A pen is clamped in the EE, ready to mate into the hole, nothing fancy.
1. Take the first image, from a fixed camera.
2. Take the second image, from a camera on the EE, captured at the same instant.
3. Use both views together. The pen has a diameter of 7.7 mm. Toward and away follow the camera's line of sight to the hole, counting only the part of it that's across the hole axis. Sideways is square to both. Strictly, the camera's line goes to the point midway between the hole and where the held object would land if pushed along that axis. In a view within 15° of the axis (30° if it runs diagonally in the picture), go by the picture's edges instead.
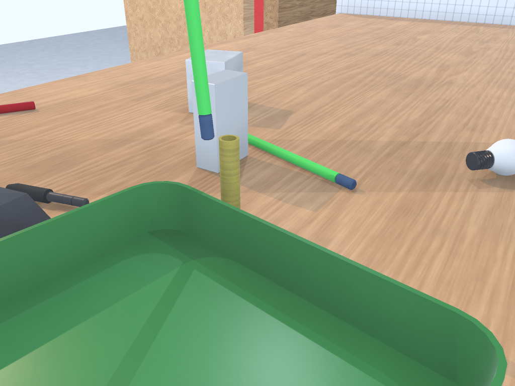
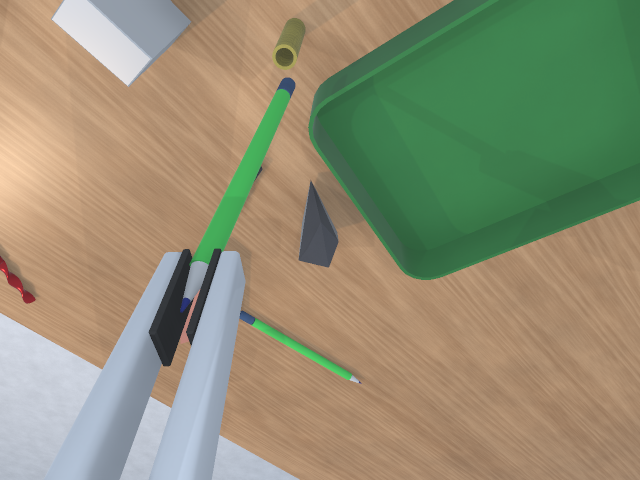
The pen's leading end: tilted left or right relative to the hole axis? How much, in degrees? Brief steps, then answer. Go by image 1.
Leading end at (208, 138)
50 mm back along its center line: (197, 49)
If it were straight, that would be at (203, 49)
The difference has a component of 6.9 px left
At about 1.89 px/mm, that's 6.9 / 1.89 = 3.7 mm
Its rear end leans asin(3.7 / 50) = 4° that way, so its leading end points right
Final answer: Right, 4°

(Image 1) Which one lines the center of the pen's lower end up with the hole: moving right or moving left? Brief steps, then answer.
Leading end at (208, 138), hole at (229, 138)
Gap along the axis ≈ 1.4 mm
Pushed straight in, it lands at (208, 141)
Its miss has a component of 20.8 px left
Scale that way ≈ 1.71 px/mm
Offset = 20.8 / 1.71 = 12.2 mm
Final answer: Right

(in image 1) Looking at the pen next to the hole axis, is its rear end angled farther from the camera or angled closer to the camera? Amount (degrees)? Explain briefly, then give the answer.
If it were straight, the pen would be seen about 69° from end-on
It's seen about 74° from end-on
Its rear end leans 74 - 69 = 5° farther from the camera, so its leading end points closer to the camera
Final answer: Farther, 5°

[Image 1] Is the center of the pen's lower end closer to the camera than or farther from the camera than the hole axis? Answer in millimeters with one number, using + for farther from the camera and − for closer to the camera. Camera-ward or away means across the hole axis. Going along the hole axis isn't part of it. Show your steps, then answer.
Image 1: leading end at (208, 138), hole at (229, 138)
Image 2: leading end at (288, 83), hole at (284, 57)
Let g be the gap along the axis, d the offset away from image 1's camera, and s the offset to the right in image 1
s ≈ -12.2 mm
In image 1 it looks -0.1 mm out along the axis: 0.94 g + 0.35 d + 0.01 s = -0.1
In image 2 it looks 6.5 mm across the axis (right is positive): -0.97 d - 0.22 s = 6.5
Solving: g = 1.5 mm, d = -3.9 mm
Final answer: -3.9
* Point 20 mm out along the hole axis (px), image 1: (228, 105)
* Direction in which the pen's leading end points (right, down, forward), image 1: [0.08, 0.91, 0.40]
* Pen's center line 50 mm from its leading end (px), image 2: (265, 132)
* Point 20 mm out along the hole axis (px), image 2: (279, 71)
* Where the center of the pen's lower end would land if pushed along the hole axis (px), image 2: (288, 82)

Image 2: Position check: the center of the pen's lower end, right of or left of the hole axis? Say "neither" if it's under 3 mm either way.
Right

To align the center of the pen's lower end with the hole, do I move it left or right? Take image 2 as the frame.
Left
